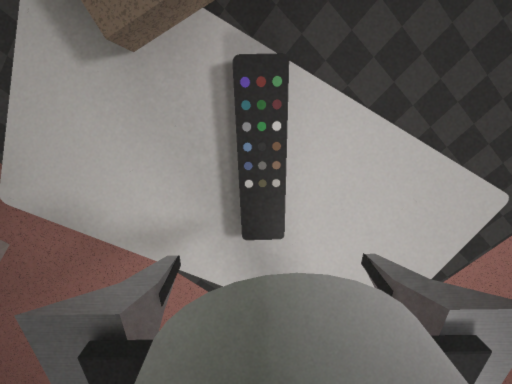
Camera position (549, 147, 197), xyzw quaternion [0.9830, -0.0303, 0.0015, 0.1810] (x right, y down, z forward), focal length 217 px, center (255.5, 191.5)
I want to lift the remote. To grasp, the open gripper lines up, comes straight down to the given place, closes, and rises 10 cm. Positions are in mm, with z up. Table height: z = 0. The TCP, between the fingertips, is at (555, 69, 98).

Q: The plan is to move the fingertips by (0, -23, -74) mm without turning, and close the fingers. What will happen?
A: The fingers miss it, and close on air.

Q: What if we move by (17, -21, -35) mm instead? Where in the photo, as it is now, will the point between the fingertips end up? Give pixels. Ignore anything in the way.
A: (291, 250)

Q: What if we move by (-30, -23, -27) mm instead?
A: (226, 263)

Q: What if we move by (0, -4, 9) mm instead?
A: (273, 275)
